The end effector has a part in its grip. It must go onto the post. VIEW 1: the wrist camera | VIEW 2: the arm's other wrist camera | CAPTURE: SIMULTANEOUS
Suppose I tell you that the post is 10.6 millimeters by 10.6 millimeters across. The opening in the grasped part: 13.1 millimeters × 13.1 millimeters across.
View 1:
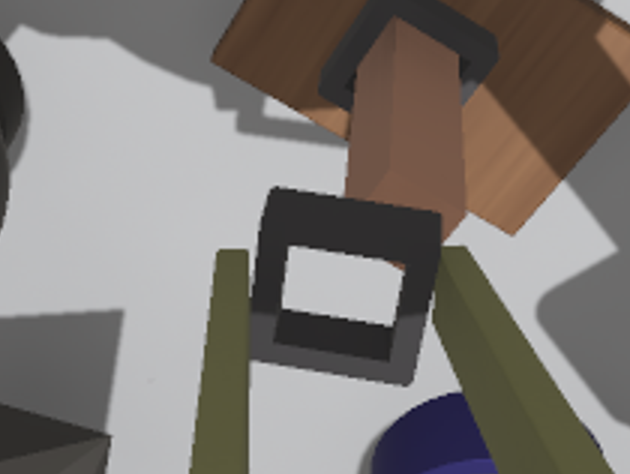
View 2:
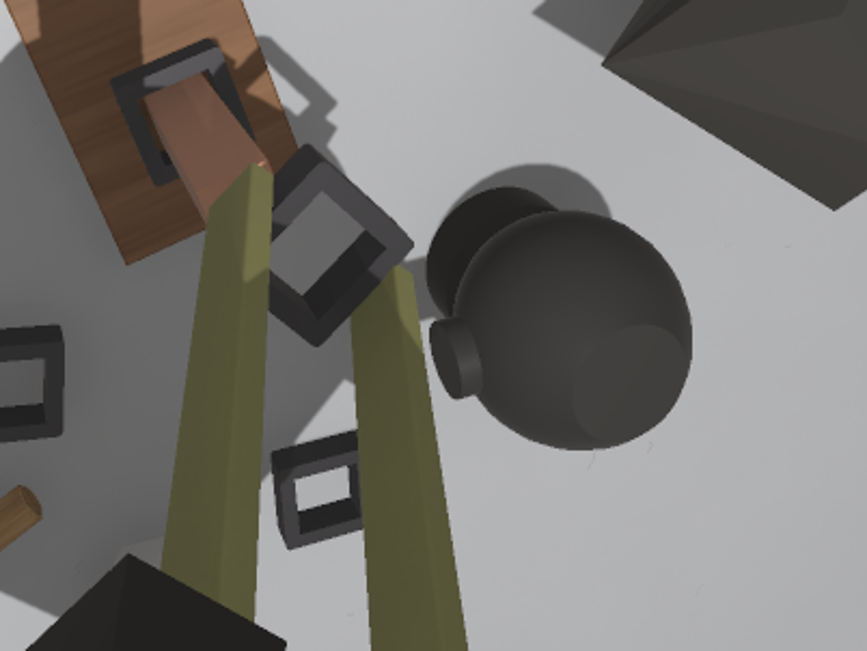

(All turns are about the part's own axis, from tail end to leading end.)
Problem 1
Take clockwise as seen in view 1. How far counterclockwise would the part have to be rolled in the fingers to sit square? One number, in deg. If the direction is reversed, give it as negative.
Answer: 6

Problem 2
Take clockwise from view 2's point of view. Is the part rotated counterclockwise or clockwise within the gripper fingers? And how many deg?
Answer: 6° clockwise

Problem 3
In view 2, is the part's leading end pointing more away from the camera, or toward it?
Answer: away

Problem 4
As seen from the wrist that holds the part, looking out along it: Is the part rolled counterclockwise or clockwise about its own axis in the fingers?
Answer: clockwise

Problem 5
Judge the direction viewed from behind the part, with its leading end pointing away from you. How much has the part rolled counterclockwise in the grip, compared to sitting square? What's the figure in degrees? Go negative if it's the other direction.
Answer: -6
